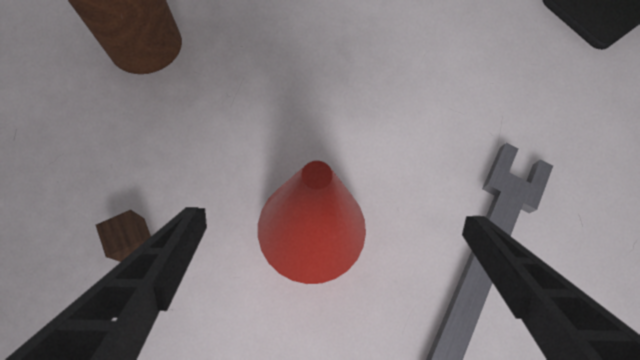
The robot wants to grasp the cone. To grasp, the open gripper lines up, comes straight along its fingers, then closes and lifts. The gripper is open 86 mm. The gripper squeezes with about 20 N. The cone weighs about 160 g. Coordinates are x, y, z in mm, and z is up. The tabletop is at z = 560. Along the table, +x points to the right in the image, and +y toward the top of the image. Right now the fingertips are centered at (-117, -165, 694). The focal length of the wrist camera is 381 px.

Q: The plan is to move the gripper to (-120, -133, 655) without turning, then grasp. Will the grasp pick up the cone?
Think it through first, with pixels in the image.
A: Open fingertips: (226, 170) and (413, 176)
Their height above the table: 95 mm
Way in: clear.
The fingers overlap it by 12 mm from their tips.
Width at the pads: 18 mm
Once gripped, the pads press on it about 15° from head-on.
Weight: about 160 g
Center of mass: (313, 216)
The pads can hold that.
Answer: Yes

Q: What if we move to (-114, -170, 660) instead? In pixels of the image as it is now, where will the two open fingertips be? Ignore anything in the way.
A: (232, 249) and (439, 255)

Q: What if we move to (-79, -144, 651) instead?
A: (317, 197) and (501, 203)

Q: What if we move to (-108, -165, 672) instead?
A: (242, 232) and (461, 238)

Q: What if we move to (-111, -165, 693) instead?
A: (225, 218) and (478, 226)
